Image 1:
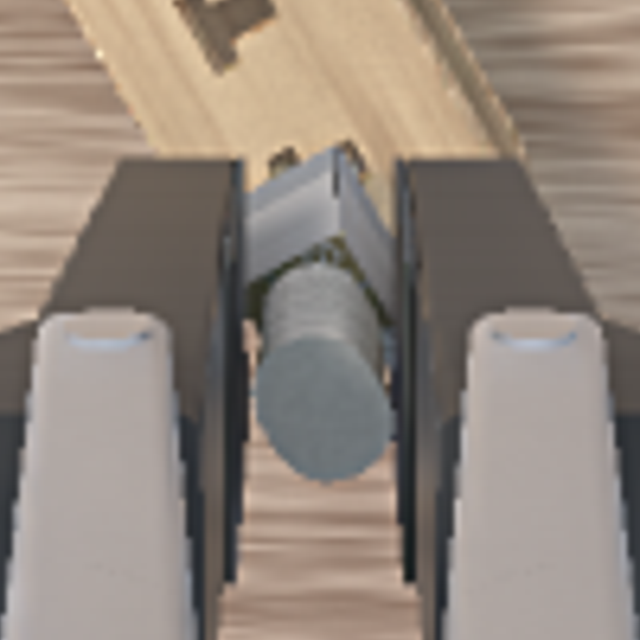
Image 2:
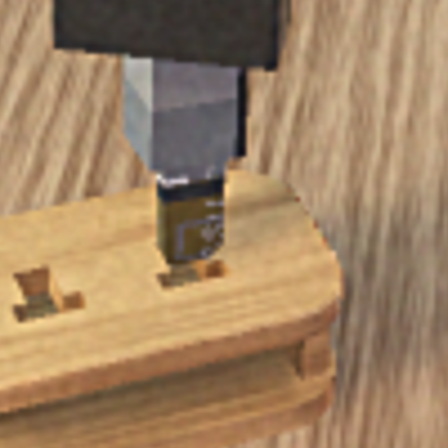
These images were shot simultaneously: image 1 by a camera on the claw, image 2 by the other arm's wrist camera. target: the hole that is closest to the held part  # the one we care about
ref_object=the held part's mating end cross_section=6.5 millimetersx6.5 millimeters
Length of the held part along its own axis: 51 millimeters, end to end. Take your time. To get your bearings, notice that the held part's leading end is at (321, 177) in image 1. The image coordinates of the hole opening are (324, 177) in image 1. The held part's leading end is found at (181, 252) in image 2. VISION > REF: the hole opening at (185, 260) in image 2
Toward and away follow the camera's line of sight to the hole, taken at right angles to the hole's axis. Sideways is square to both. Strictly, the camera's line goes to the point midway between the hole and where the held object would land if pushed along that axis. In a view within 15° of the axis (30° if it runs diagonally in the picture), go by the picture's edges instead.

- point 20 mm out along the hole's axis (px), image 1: (289, 257)
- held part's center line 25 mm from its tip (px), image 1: (322, 274)
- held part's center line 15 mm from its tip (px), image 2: (184, 124)
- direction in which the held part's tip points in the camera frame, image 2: [-0.03, 0.81, 0.58]
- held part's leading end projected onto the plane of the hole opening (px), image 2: (181, 260)
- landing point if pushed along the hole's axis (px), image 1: (323, 173)

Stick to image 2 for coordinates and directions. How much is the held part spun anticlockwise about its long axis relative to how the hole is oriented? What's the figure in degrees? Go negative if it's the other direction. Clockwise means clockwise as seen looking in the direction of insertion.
0

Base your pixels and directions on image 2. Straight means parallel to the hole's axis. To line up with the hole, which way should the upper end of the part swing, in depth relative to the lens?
Toward the lens

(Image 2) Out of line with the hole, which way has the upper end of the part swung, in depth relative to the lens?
Away from the lens
